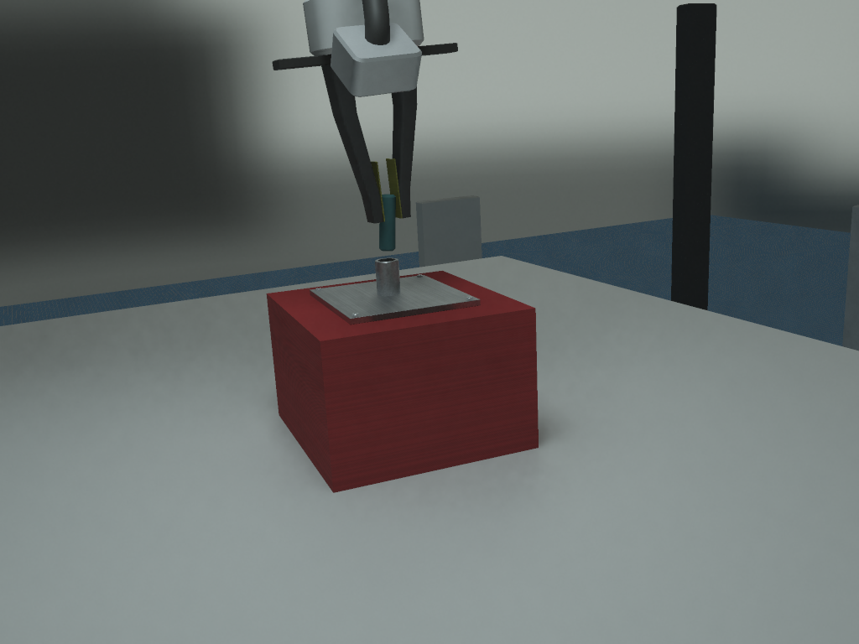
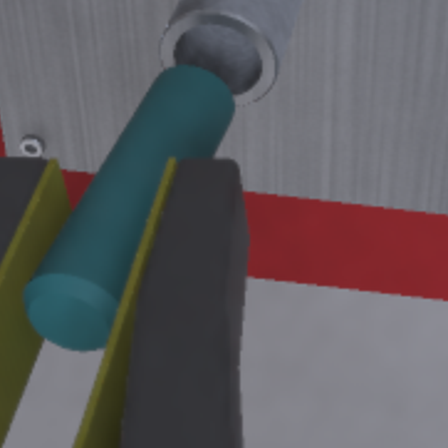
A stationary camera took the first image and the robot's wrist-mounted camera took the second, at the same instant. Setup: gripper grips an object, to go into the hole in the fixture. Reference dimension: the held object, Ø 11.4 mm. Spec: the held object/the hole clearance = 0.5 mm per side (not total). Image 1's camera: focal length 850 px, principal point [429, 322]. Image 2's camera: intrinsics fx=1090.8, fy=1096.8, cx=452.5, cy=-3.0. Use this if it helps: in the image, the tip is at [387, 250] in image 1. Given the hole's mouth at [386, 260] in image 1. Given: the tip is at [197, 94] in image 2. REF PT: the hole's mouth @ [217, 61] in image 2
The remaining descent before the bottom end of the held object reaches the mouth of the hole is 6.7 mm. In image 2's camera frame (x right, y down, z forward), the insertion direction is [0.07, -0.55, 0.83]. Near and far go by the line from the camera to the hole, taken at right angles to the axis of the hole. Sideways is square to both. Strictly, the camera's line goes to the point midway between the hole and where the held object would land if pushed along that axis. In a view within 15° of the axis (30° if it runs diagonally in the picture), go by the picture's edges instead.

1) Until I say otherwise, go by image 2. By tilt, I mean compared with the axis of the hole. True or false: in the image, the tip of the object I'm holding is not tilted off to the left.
True
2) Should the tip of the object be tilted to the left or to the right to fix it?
The tip should be tilted to the left.
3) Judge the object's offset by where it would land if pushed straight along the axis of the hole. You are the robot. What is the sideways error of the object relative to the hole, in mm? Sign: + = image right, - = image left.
-1 mm
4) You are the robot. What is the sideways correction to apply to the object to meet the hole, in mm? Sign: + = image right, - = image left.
+1 mm
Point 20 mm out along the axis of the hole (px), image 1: [384, 232]
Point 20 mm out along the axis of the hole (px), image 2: [176, 158]
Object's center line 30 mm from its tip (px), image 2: [104, 258]
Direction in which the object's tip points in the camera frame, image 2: [0.14, -0.53, 0.84]
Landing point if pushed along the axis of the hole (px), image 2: [209, 64]
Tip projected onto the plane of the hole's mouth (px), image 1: [387, 259]
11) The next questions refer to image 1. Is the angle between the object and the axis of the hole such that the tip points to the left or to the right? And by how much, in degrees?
Left, 4°
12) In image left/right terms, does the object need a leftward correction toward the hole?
Yes
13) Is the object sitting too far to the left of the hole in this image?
No
